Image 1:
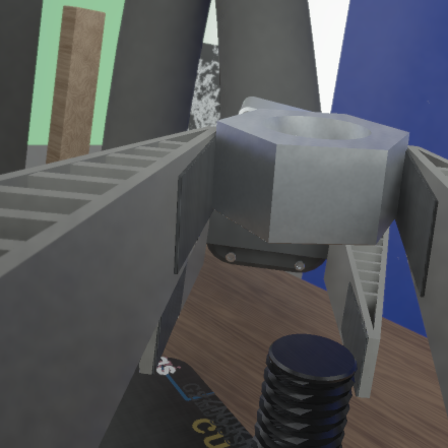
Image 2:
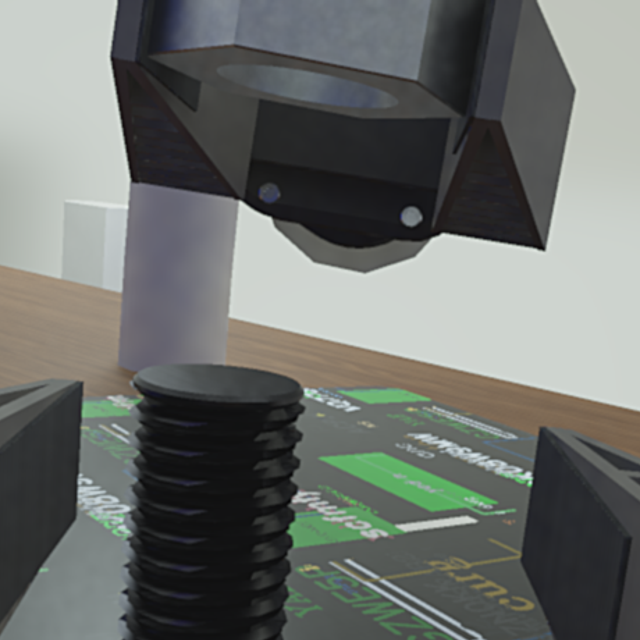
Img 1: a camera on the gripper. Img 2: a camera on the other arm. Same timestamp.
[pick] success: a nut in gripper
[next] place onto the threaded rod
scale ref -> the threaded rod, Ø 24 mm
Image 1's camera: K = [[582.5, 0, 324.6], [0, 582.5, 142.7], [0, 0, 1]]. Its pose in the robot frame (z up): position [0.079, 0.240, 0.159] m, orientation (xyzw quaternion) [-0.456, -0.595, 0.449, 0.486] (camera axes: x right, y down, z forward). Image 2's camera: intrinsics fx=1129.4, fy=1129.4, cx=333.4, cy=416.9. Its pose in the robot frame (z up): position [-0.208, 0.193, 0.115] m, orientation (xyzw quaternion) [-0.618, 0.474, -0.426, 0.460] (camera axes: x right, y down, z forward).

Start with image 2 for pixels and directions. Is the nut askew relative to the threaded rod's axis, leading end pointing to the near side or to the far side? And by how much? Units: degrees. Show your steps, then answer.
Leading end at [307, 87]
10 mm back along its center line: [320, 11]
If it were straight, that would be at [314, 9]
The difference has a component of 0.9 px to the far side
At about 1.03 px/mm, that's 0.9 / 1.03 = 0.9 mm
Its upper end leans asin(0.9 / 10) = 5° that way, so its leading end points to the near side
So: near side, 5°
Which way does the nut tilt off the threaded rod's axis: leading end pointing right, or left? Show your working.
Leading end at [307, 87]
10 mm back along its center line: [320, 11]
If it were straight, that would be at [314, 9]
The difference has a component of 6.0 px right
At about 7.49 px/mm, that's 6.0 / 7.49 = 0.8 mm
Its upper end leans asin(0.8 / 10) = 5° that way, so its leading end points left
So: left
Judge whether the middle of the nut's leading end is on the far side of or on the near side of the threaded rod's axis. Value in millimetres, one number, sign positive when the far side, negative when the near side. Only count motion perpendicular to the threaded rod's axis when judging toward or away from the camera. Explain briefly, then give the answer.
Image 2: leading end at [307, 87], threaded rod at [220, 378]
Image 1: leading end at [308, 212], threaded rod at [313, 353]
Let g be the gap along the axis, d the offset away from image 2's camera, and s the offset to the right in image 2
s ≈ 8.8 mm
In image 2 it looks 40.1 mm out along the axis: 0.98 g + 0.19 d - 0.01 s = 40.1
In image 1 it looks 30.4 mm out along the axis: 0.89 g - 0.44 d - 0.09 s = 30.4
Solving: g = 39.3 mm, d = 8.7 mm
So: +8.7
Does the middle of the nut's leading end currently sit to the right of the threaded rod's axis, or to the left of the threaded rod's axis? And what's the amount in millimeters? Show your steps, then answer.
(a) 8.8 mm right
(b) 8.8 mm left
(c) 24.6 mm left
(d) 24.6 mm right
Leading end at [307, 87], threaded rod at [220, 378]
Gap along the axis ≈ 39.3 mm
Pushed straight on, it lands at [284, 372]
Its miss has a component of 63.6 px right
Scale that way ≈ 7.24 px/mm
Offset = 63.6 / 7.24 = 8.8 mm
So: a
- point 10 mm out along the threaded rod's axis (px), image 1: [319, 317]
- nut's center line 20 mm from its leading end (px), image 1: [316, 128]
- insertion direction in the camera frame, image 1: [-0.17, 0.98, 0.13]
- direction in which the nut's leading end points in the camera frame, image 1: [-0.10, 0.97, 0.22]
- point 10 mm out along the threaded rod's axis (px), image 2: [225, 305]
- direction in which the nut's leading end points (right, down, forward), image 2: [-0.16, 0.98, 0.12]
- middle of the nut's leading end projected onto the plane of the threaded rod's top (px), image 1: [281, 368]
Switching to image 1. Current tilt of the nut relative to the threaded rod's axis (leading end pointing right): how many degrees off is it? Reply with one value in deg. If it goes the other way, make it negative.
+4
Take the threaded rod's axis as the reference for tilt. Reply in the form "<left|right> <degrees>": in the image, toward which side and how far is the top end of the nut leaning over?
left 4
